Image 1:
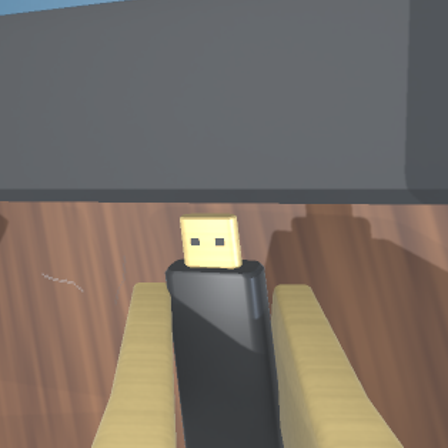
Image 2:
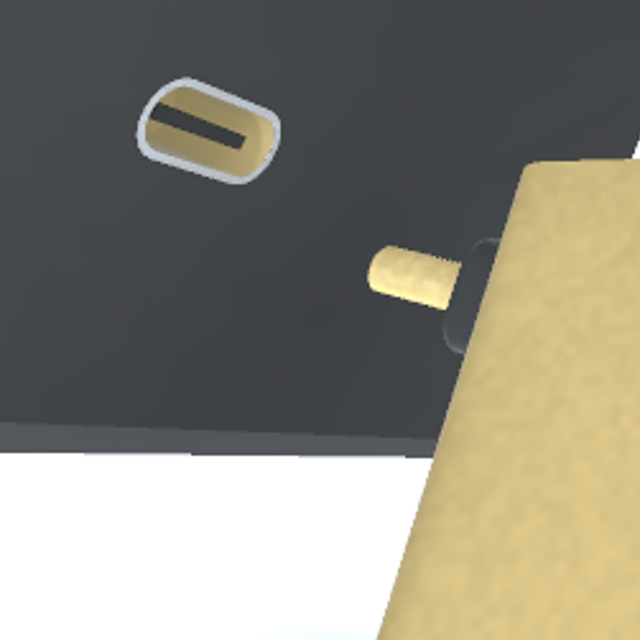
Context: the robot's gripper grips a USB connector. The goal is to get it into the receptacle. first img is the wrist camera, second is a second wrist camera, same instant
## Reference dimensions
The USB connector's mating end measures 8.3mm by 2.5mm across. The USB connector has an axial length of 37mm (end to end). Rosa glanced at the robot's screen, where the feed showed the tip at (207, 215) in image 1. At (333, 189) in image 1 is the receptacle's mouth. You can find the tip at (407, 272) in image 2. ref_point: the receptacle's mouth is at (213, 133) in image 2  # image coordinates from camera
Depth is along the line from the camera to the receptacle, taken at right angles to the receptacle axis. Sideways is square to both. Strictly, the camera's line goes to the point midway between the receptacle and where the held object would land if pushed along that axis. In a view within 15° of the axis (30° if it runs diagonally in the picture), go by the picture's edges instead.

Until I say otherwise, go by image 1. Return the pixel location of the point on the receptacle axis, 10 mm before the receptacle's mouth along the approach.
(339, 265)
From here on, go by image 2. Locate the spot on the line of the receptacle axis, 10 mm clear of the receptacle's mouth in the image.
(375, 197)
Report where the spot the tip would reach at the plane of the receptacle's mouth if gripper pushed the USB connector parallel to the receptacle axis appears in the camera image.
(365, 255)
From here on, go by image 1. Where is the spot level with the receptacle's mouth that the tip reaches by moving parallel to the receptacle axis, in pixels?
(206, 192)
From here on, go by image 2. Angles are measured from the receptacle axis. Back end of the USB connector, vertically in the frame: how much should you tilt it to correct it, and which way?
6°, down
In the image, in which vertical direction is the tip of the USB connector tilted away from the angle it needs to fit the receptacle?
Down
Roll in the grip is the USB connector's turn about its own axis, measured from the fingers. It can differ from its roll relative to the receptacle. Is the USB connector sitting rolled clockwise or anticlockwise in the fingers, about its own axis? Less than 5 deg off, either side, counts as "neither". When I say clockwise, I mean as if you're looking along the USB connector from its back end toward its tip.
anticlockwise
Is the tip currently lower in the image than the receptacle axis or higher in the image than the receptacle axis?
lower
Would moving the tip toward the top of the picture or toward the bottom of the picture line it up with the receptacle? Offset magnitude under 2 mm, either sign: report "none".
up
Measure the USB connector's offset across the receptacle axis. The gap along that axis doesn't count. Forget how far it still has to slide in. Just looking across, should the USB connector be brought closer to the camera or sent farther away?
closer
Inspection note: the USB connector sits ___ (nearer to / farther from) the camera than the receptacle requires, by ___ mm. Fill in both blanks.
Farther from, 17 mm
